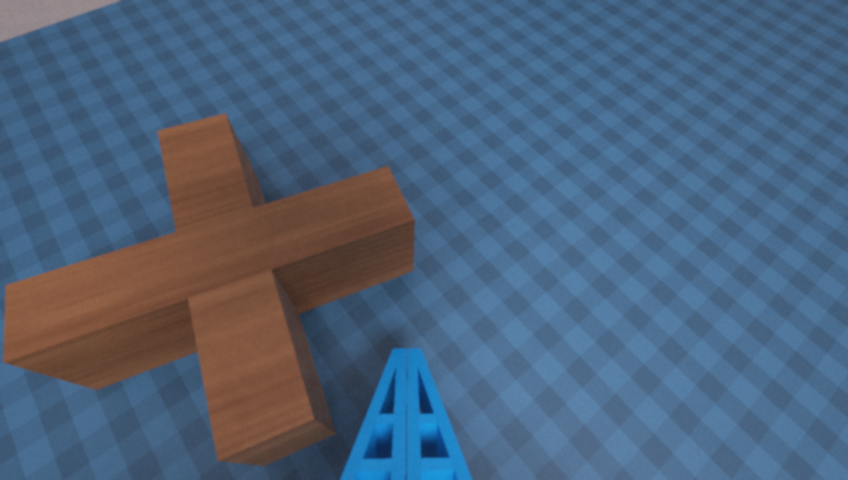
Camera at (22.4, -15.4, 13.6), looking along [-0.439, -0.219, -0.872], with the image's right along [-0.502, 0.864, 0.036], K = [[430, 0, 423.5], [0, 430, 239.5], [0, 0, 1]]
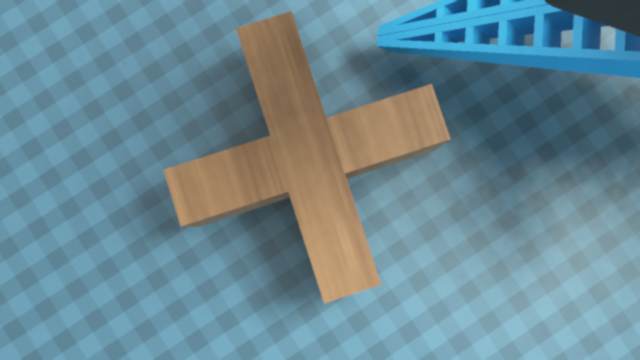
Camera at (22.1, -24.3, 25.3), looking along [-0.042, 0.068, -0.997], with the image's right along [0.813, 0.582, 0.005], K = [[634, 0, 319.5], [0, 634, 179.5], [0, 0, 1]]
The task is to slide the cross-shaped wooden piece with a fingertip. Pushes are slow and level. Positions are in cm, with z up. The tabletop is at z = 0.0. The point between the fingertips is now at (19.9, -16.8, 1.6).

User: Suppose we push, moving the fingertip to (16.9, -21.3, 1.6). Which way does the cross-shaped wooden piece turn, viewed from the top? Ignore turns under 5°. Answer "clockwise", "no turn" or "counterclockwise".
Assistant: counterclockwise
